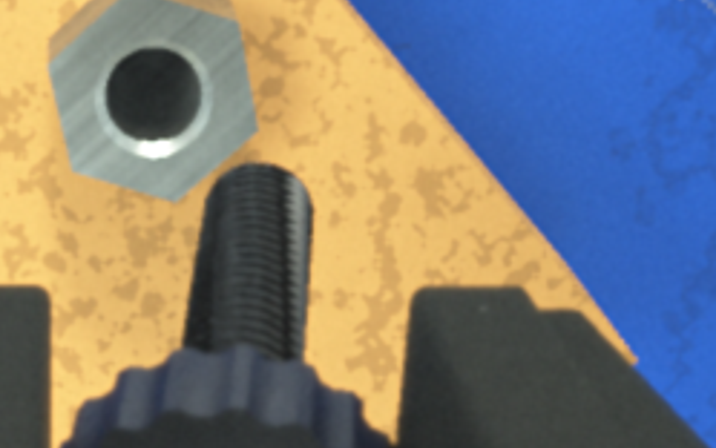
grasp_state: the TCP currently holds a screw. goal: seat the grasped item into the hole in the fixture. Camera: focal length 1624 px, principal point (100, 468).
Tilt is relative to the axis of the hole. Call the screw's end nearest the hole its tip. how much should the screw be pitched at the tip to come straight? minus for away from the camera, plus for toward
-6.4°
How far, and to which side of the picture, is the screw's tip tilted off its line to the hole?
10.0° to the right
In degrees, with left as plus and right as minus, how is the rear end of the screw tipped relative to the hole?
+10.0°
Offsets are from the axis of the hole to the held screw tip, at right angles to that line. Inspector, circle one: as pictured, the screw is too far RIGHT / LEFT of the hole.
Right
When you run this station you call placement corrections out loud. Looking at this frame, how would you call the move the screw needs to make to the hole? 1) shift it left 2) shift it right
1
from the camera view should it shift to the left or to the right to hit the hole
to the left
